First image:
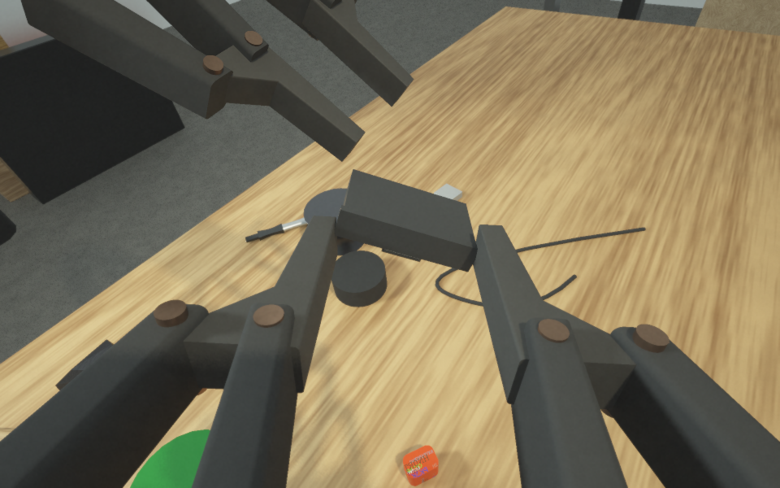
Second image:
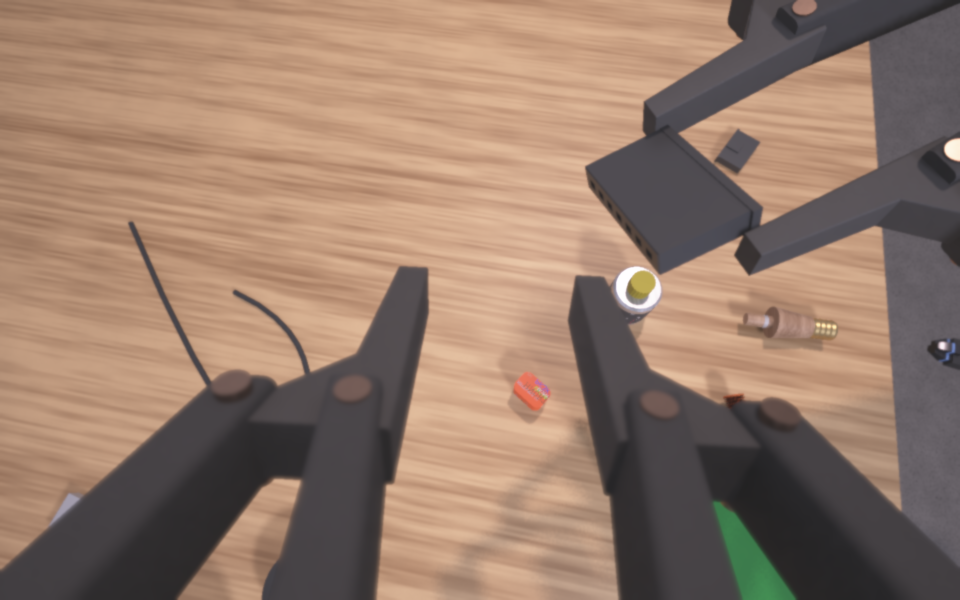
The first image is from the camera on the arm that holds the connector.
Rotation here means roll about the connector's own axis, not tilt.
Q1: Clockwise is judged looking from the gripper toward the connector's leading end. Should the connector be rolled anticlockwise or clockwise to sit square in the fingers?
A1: anticlockwise

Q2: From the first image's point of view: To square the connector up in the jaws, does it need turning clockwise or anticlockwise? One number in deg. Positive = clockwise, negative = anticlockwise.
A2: -16

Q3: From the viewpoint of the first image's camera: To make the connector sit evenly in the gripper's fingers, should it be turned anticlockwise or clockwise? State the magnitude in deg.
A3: anticlockwise, 16°

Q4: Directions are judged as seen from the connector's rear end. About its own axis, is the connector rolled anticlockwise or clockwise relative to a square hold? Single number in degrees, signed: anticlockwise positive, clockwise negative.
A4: -16
